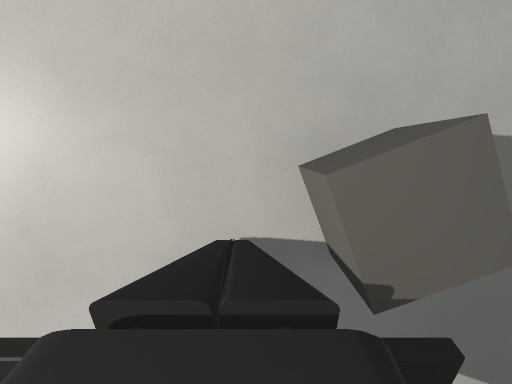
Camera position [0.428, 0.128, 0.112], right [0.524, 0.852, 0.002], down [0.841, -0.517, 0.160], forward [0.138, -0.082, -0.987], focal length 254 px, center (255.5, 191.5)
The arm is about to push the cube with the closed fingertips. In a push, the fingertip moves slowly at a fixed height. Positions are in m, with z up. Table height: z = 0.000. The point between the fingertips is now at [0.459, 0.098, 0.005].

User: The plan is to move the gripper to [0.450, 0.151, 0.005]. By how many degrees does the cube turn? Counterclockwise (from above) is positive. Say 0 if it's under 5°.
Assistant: -14
